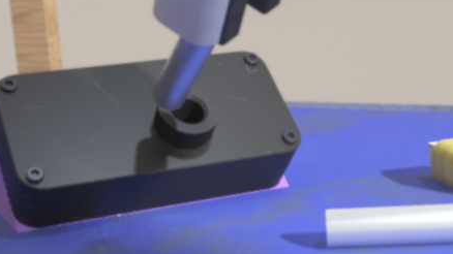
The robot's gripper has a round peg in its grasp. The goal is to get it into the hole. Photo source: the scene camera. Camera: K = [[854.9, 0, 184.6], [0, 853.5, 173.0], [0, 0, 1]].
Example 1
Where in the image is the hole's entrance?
[188, 108]

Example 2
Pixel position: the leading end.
[168, 96]

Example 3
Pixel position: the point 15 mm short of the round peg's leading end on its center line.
[181, 70]

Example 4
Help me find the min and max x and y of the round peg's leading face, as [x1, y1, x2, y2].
[152, 82, 184, 110]

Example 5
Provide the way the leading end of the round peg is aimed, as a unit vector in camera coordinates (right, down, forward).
[-0.30, 0.47, 0.83]

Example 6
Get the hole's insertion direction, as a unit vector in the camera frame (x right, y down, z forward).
[-0.21, 0.58, 0.79]

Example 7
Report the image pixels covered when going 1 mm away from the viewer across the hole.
2.2

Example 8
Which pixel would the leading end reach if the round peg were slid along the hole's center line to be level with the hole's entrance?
[163, 112]

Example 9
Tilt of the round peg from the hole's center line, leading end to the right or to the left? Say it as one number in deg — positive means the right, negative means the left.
-7

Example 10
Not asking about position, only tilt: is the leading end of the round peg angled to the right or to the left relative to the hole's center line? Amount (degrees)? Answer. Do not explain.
7 degrees left

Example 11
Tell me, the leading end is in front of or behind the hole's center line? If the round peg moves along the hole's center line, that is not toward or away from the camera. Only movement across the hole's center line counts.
in front

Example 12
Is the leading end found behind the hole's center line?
no

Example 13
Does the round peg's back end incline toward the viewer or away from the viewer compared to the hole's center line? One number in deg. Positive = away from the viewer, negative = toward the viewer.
-6

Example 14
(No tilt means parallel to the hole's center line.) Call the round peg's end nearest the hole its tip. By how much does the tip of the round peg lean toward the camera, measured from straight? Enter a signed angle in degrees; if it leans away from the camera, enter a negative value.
-6°
